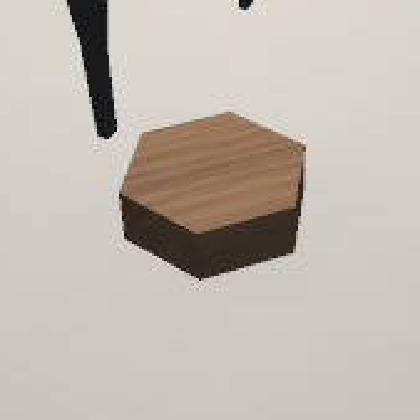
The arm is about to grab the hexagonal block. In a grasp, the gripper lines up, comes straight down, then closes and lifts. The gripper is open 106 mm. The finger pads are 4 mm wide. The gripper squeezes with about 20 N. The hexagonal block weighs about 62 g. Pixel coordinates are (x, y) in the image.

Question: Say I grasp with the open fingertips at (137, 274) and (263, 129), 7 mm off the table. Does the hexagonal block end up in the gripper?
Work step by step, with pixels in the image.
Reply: Way in: clear.
The fingers overlap it by 17 mm from their tips.
Width at the pads: 71 mm
Once gripped, the pads press on it about 10° from head-on.
Weight: about 62 g
Center of mass: (215, 191), 6 mm horizontally from the middle of where it's gripped
The pads can hold that.
Answer: Yes
